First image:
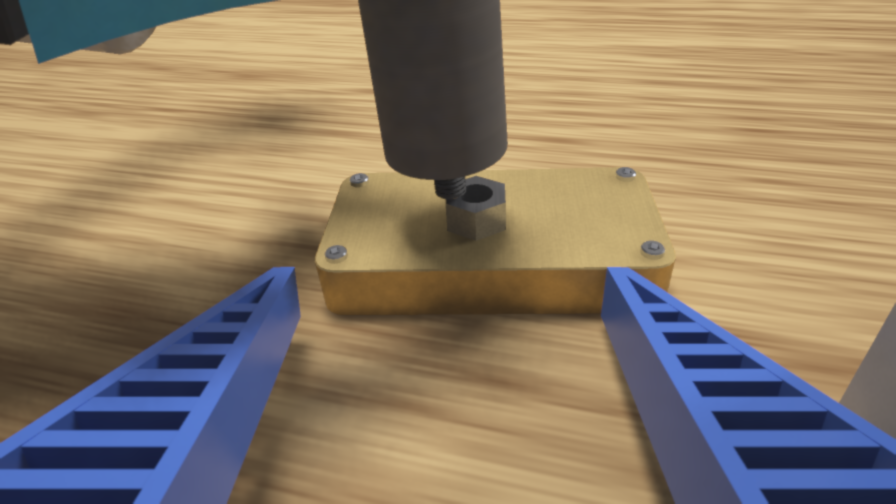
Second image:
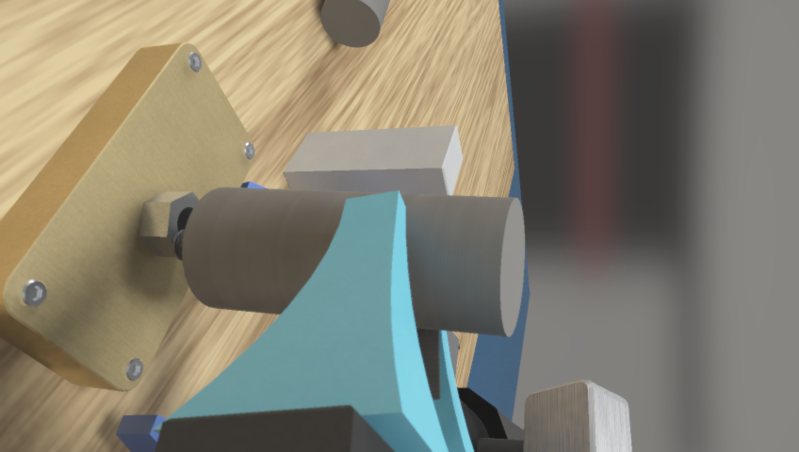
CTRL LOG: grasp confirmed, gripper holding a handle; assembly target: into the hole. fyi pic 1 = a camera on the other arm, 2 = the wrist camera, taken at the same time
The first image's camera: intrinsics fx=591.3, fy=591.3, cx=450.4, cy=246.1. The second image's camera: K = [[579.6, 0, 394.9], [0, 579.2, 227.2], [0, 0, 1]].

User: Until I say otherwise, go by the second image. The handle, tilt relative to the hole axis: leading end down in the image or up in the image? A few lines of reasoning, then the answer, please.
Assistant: Leading end at (183, 244)
50 mm back along its center line: (367, 257)
If it were straight, that would be at (370, 249)
The difference has a component of 7.6 px down in the image
At about 4.59 px/mm, that's 7.6 / 4.59 = 1.7 mm
Its tail end leans asin(1.7 / 50) = 2° that way, so its leading end points up in the image
Answer: Up

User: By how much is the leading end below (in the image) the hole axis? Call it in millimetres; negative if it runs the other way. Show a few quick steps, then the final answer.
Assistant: Leading end at (183, 244), hole at (189, 224)
Gap along the axis ≈ 1.1 mm
Pushed straight in, it lands at (179, 244)
Its miss has a component of 20.8 px down in the image
Scale that way ≈ 3.98 px/mm
Offset = 20.8 / 3.98 = 5.2 mm
Answer: 5.2

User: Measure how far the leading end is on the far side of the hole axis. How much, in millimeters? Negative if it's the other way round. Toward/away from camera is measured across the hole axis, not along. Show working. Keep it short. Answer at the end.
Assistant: The second image: leading end at (183, 244), hole at (189, 224)
The first image: leading end at (450, 191), hole at (475, 193)
Let g be the gap along the axis, d the offset away from the second image's camera, and s the offset downward in the second image
s ≈ 5.2 mm
In the second image it looks -1.3 mm out along the axis: 0.77 g + 0.63 d - 0.01 s = -1.3
In the first image it looks 0.7 mm out along the axis: 0.84 g - 0.44 d - 0.32 s = 0.7
Solving: g = 1.1 mm, d = -3.3 mm
Answer: -3.3

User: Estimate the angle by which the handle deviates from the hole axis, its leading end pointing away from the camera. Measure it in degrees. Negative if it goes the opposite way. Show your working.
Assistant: Leading end at (183, 244)
50 mm back along its center line: (367, 257)
If it were straight, that would be at (370, 249)
The difference has a component of 2.1 px towards the camera
At about 1.75 px/mm, that's 2.1 / 1.75 = 1.2 mm
Its tail end leans asin(1.2 / 50) = 1° that way, so its leading end points away from the camera
Answer: 1
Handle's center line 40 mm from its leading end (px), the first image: (432, 29)
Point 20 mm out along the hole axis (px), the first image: (473, 120)
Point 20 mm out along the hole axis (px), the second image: (256, 224)
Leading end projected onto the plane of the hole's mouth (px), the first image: (451, 195)
